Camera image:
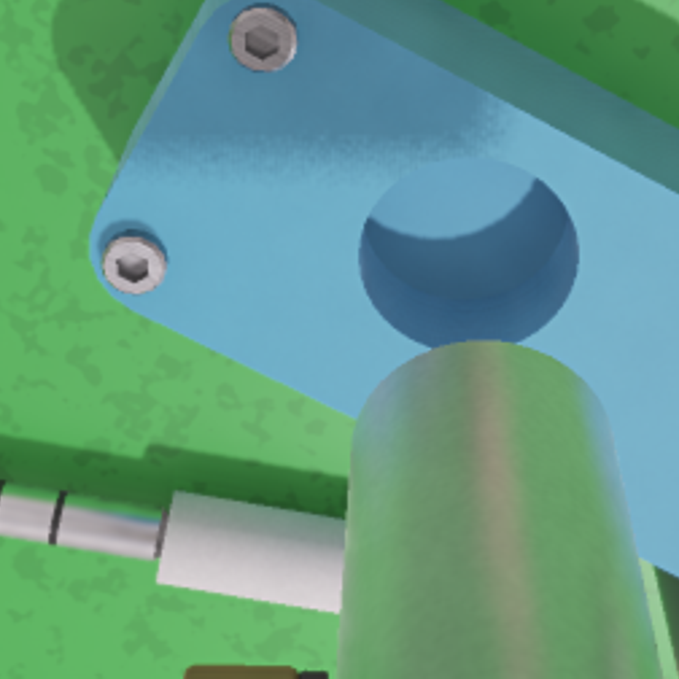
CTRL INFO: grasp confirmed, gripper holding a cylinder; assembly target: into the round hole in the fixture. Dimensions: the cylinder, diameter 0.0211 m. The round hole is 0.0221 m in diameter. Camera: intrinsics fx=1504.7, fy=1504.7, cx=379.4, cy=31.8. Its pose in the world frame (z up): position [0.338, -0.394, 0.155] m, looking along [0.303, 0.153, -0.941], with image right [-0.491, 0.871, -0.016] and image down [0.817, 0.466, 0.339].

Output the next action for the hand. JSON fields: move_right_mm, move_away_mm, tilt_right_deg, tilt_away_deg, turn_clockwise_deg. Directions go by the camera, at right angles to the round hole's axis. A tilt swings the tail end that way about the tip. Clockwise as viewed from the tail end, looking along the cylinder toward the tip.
{"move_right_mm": 0.2, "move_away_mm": -0.3, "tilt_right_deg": 0, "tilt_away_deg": 0, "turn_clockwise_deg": 0}
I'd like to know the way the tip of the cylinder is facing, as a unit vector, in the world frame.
[0.00, 0.01, -1.00]
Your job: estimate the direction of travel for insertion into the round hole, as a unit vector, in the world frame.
[0.00, 0.00, -1.00]
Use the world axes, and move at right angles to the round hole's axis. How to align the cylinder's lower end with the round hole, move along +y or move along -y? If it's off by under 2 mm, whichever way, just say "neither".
neither
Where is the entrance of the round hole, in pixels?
(468, 257)
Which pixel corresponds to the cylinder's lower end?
(481, 440)
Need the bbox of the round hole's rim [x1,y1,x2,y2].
[359, 158, 578, 352]
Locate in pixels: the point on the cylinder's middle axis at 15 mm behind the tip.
(489, 564)
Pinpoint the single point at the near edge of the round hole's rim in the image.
(460, 157)
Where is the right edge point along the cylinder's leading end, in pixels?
(586, 433)
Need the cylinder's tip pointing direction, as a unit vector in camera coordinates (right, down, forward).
[0.02, -0.34, 0.94]
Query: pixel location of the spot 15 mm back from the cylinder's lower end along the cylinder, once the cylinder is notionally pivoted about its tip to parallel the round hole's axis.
(491, 564)
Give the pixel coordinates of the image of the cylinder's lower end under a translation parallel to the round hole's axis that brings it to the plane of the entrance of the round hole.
(467, 260)
